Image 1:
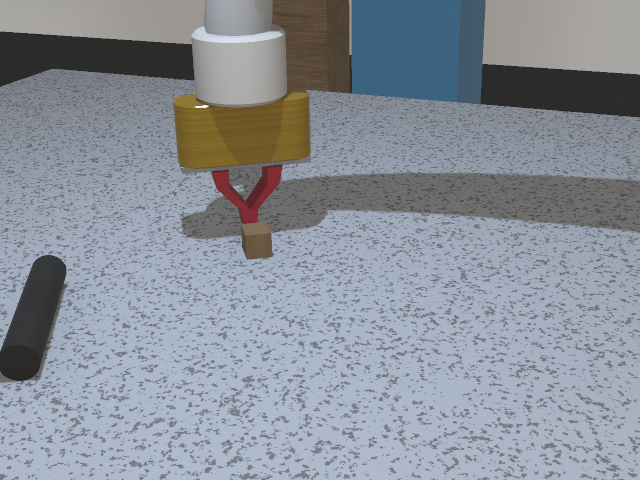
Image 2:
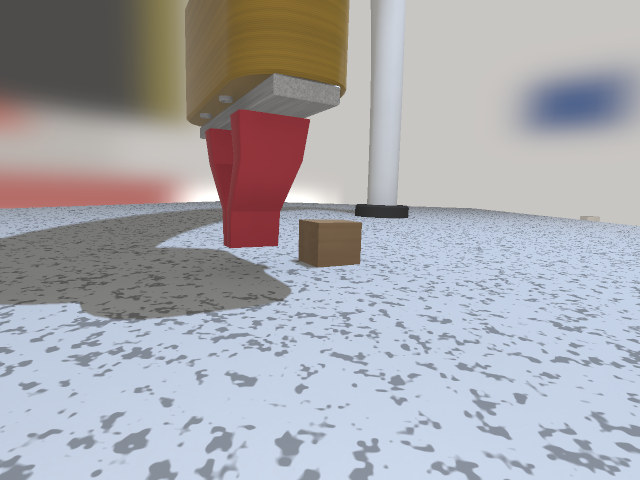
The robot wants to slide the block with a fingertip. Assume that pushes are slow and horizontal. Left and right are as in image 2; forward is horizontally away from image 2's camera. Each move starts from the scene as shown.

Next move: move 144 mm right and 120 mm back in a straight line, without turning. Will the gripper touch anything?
Yes.

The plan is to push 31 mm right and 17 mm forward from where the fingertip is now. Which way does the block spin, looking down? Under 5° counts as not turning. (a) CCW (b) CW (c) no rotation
c

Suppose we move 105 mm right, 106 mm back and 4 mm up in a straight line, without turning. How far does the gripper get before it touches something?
All the way

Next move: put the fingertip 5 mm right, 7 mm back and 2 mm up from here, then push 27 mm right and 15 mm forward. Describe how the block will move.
It slides, and turns counterclockwise by about 10° (seen from above).

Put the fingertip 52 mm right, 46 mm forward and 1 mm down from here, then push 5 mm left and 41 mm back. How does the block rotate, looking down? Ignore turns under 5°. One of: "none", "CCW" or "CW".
CW

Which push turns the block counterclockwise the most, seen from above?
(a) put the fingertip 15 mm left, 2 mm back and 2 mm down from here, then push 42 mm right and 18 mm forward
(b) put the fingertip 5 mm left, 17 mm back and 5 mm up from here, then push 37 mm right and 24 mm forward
(b)
